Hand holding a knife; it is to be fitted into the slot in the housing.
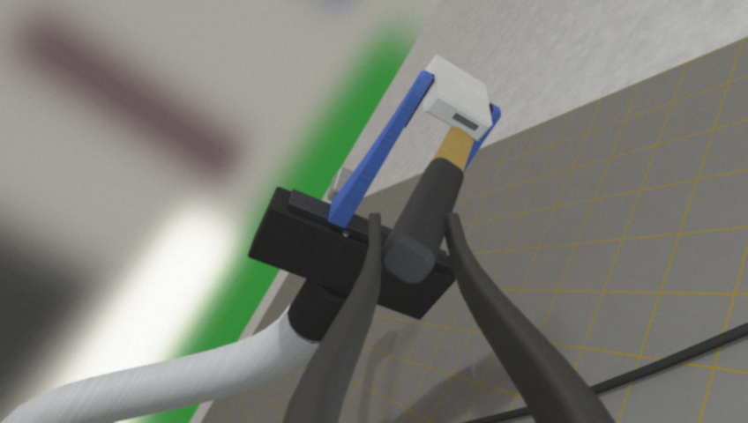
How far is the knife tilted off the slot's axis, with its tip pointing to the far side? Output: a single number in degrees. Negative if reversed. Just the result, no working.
18
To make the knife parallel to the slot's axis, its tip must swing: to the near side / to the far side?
Near side
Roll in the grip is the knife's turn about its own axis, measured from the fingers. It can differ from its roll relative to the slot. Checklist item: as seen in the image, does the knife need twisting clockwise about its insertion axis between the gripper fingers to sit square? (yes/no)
No
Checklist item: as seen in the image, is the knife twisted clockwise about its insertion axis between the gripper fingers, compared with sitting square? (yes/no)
Yes
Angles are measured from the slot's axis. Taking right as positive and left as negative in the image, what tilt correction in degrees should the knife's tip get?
-8°
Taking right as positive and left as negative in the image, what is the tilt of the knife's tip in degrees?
8°
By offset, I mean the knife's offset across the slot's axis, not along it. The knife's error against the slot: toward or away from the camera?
Toward
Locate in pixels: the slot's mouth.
x=465, y=122
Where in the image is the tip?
x=463, y=131
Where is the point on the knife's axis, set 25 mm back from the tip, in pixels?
x=456, y=146
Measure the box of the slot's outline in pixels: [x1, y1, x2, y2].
[451, 113, 479, 131]
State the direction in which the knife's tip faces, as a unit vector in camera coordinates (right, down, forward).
[0.29, -0.43, 0.85]
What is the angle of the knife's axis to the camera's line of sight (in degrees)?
17
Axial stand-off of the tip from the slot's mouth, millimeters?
12.3 mm
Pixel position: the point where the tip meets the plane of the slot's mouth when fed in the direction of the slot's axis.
x=461, y=118
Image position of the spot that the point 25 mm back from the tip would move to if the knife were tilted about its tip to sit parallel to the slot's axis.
x=465, y=160
